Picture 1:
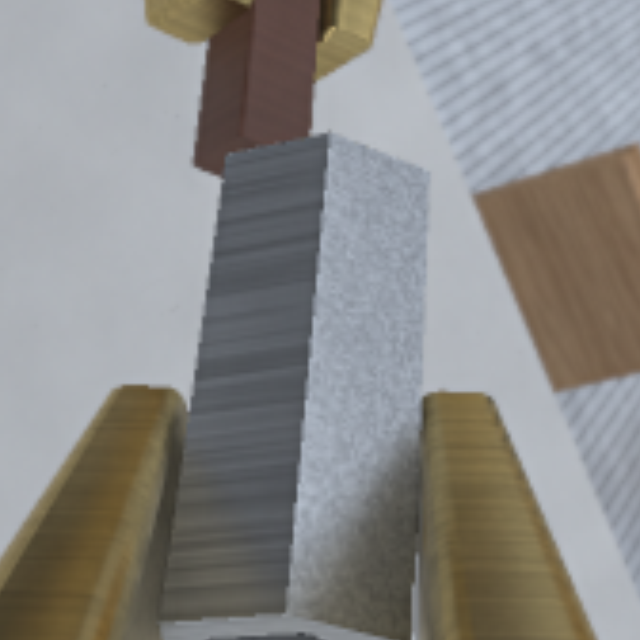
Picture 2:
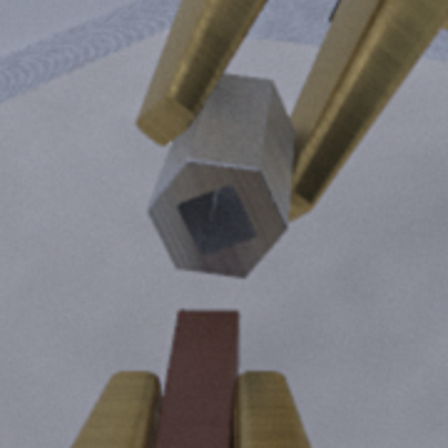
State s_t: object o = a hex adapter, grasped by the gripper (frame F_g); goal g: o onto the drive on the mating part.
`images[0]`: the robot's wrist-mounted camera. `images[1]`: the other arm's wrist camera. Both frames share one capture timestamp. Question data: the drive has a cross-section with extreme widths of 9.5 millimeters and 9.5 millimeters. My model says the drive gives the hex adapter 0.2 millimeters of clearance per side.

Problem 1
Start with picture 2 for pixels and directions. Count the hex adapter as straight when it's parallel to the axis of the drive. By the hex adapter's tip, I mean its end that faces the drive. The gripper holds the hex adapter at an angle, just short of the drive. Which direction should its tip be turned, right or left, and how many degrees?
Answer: Right, 3 degrees
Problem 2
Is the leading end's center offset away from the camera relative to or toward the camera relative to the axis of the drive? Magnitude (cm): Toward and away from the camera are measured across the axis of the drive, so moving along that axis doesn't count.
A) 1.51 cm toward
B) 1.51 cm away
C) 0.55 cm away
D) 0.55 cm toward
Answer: A
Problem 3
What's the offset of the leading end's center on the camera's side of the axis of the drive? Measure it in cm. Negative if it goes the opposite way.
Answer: +1.51
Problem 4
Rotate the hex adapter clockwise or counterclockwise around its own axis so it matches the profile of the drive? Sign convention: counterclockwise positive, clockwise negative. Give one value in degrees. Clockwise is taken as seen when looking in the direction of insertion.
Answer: +23
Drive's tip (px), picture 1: [250, 165]
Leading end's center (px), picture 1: [326, 189]
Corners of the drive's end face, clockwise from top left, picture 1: [189, 165], [240, 134], [311, 164], [259, 193]
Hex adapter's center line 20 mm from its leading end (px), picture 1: [308, 389]
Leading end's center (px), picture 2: [216, 220]
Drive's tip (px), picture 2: [208, 337]
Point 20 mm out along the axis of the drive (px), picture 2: [216, 270]
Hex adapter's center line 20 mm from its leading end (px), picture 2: [228, 167]
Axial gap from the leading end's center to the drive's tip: 0.87 cm
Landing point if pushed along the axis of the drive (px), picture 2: [213, 247]
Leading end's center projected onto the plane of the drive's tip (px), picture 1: [330, 112]
